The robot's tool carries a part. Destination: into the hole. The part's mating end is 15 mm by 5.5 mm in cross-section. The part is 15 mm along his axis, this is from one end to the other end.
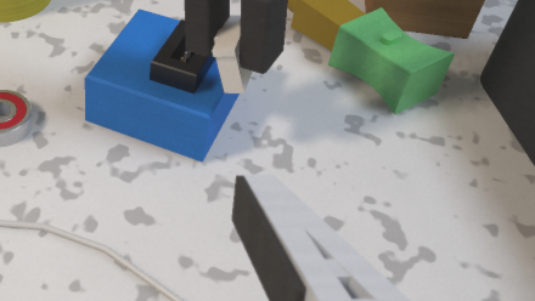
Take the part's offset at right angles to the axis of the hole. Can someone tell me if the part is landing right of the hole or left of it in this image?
It's landing right of it.
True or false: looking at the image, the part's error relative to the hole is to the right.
True
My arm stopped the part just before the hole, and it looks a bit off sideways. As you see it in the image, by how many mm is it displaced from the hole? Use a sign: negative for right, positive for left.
-16.1 mm
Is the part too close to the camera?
Yes.
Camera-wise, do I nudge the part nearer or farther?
farther
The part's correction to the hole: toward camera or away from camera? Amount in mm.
Away from camera, 12.8 mm.
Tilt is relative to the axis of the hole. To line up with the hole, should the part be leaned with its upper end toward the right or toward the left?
Its upper end should be leaned toward the right.
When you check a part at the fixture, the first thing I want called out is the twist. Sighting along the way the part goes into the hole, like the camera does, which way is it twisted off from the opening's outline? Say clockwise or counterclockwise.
counterclockwise
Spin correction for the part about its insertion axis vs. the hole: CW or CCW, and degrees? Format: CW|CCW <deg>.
CW 5
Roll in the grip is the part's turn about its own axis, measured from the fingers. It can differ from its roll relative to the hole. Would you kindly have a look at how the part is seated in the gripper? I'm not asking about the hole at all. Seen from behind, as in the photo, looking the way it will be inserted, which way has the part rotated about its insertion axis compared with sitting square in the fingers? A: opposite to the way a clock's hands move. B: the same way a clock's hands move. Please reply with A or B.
A
